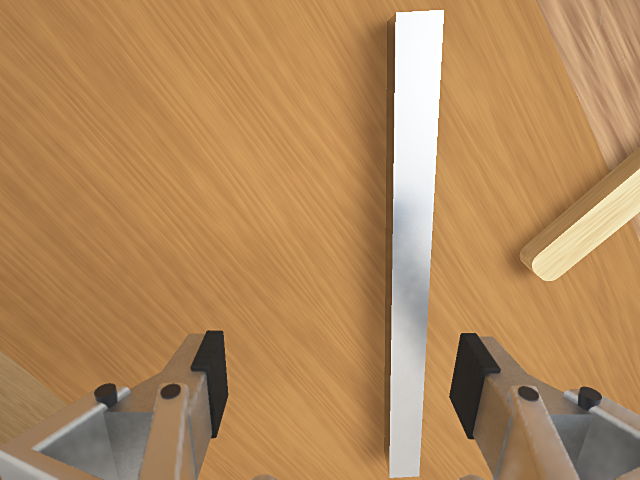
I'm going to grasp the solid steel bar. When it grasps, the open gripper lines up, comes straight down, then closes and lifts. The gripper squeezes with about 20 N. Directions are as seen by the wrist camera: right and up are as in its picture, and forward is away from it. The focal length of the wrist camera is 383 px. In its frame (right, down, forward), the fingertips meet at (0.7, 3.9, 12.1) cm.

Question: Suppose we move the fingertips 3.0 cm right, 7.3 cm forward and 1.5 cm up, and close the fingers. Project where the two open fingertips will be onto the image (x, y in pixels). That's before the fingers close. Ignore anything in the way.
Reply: (321, 287) and (463, 289)

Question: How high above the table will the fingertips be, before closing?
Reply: 0.9 cm

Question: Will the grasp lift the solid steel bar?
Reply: Yes.

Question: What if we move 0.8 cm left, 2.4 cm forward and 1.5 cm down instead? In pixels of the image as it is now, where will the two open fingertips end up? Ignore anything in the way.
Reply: (221, 383) and (411, 385)

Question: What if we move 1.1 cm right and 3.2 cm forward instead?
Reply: (273, 338) and (453, 339)

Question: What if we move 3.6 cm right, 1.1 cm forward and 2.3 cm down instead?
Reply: (339, 422) and (547, 423)
